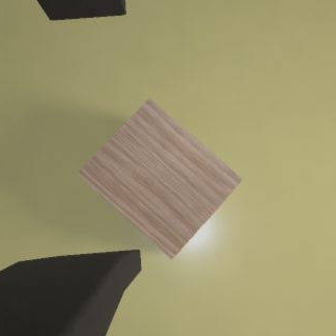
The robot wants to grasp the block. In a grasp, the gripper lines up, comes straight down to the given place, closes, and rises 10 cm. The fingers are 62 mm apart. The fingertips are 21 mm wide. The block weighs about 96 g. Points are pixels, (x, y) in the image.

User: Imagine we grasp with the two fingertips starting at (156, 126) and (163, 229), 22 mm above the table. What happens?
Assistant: A finger hits the block on the way in.
